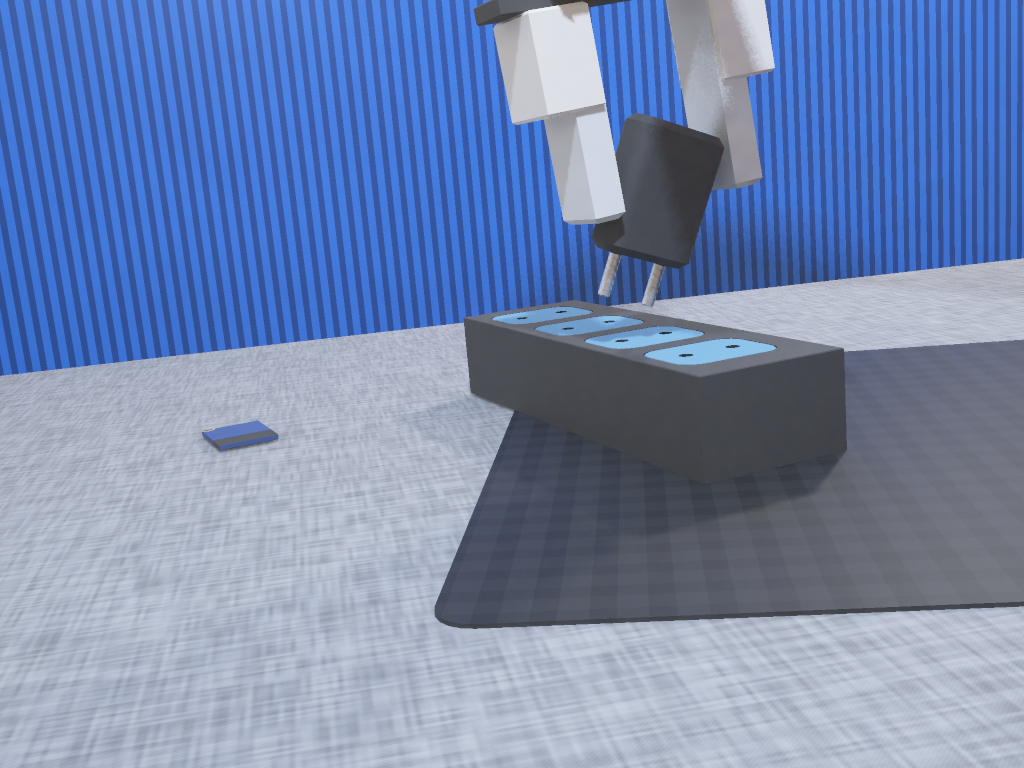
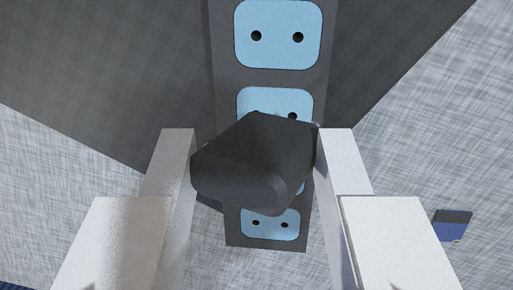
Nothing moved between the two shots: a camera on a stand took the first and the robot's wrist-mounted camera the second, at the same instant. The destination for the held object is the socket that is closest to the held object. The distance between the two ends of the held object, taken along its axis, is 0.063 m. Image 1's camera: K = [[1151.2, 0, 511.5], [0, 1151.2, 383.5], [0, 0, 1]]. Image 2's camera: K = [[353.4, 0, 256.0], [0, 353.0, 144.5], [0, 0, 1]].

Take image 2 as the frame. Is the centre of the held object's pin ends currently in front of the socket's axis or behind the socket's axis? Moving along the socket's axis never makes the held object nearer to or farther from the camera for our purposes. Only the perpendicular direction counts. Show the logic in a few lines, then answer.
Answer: Image 2: leading end at (295, 120), socket at (274, 115)
Image 1: leading end at (625, 301), socket at (643, 336)
Let g be the gap along the axis, d the offset away from image 2's camera, and s the offset to the right in image 2
s ≈ 10.8 mm
In image 2 it looks 1.2 mm out along the axis: 0.51 g + 0.86 d - 0.05 s = 1.2
In image 1 it looks 13.2 mm out along the axis: 0.98 g + 0.15 d - 0.09 s = 13.2
Solving: g = 15.6 mm, d = -7.2 mm
=> in front
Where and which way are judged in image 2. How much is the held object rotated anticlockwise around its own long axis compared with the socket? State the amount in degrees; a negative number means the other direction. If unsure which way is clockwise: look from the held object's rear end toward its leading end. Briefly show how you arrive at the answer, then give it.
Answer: Across its leading end, its midline runs from (273, 115) to (319, 125)
Matched to the socket, that would run from (273, 115) to (319, 125)
So it's rolled about 0°
=> 0
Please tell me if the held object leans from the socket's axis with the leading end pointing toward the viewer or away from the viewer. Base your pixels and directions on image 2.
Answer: away
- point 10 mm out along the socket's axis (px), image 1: (642, 310)
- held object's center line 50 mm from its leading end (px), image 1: (666, 163)
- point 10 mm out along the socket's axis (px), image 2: (272, 125)
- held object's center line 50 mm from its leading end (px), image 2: (249, 169)
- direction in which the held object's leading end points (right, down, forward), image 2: [0.42, -0.41, 0.81]
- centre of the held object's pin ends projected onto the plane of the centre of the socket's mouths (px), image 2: (296, 104)
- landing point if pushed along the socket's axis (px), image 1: (628, 343)
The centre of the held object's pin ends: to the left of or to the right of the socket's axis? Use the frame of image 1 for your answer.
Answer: left
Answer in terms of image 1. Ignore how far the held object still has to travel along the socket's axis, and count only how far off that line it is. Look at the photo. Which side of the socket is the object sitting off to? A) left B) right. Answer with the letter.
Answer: A
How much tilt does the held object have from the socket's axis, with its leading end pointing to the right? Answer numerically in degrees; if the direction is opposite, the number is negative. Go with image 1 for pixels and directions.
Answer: -20
